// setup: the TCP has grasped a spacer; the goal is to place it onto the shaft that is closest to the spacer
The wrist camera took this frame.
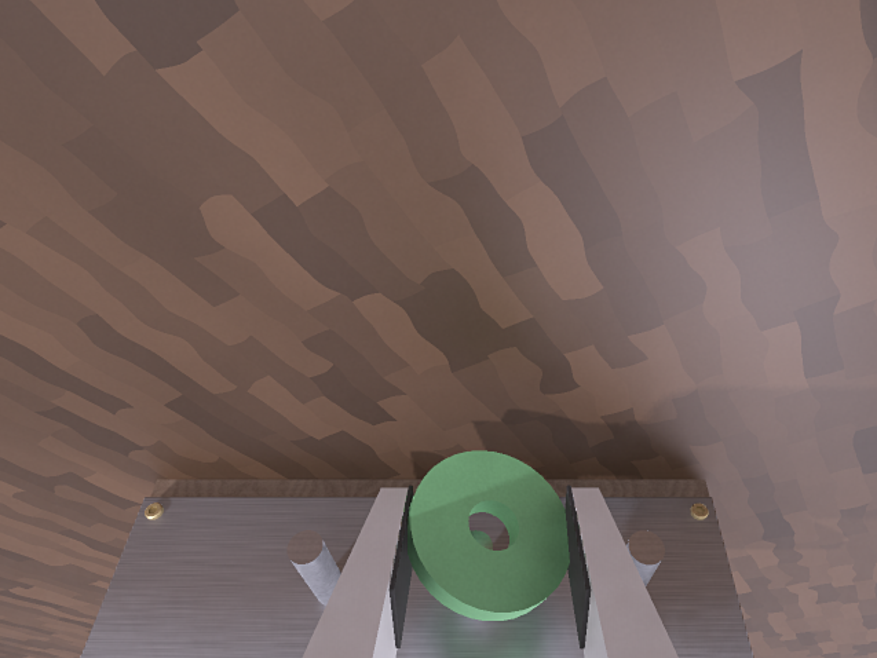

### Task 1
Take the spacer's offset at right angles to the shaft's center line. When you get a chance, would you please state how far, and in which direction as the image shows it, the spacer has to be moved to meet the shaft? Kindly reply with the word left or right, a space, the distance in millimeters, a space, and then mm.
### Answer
left 2.4 mm

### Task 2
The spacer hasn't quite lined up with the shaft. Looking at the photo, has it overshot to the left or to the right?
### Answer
It has overshot to the right.

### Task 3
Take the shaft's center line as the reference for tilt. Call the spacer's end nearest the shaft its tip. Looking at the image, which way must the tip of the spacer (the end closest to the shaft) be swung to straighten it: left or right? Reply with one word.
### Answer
right

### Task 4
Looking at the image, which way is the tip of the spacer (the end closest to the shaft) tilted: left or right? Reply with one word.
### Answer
left

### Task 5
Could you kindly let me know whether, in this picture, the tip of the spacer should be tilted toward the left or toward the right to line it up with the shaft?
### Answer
The tip should be tilted toward the right.
